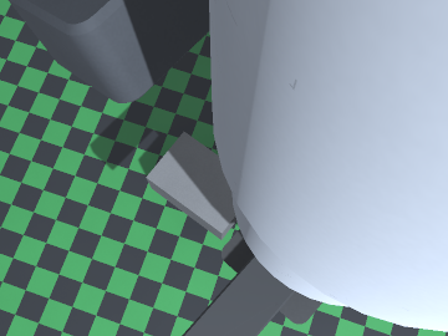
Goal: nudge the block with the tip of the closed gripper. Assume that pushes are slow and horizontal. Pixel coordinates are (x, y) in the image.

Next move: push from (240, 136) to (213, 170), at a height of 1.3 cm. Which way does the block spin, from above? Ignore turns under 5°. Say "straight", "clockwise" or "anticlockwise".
straight

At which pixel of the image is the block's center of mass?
(203, 186)
